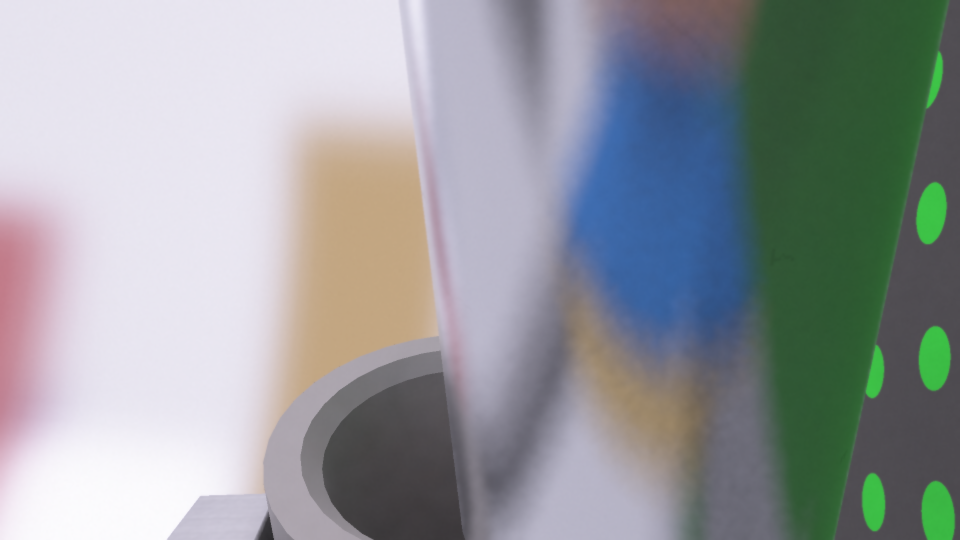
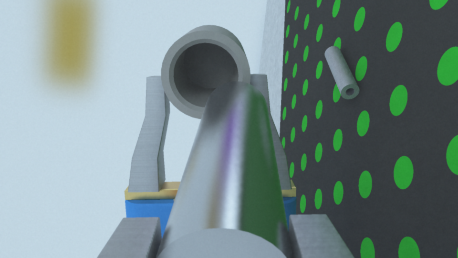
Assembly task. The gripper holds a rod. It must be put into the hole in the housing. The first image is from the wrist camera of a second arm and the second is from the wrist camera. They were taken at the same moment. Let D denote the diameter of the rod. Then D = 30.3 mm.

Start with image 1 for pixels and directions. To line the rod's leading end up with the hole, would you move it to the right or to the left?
left
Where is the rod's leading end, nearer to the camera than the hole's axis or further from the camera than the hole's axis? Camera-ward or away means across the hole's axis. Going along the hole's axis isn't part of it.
nearer
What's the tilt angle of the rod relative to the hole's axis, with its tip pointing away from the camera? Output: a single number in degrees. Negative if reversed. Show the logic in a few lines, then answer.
If it were straight, the rod would be seen about 49° from end-on
It's seen about 45° from end-on
Its back end leans 49 - 45 = 4° nearer to the camera, so its tip points further from the camera
Answer: 4
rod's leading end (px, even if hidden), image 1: [636, 496]
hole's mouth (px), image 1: [469, 433]
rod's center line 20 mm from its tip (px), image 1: [643, 293]
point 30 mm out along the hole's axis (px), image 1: [458, 165]
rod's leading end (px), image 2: [236, 111]
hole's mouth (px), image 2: [205, 76]
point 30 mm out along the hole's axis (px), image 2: [201, 91]
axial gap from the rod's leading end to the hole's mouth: 5.3 mm
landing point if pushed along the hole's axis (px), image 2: [236, 108]
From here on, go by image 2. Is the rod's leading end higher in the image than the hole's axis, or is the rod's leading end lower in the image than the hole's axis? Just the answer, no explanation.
lower
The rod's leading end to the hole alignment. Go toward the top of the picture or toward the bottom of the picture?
up
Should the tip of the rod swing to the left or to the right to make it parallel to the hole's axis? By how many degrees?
3 degrees left
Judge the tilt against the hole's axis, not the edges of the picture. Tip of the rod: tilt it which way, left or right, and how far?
3° to the left
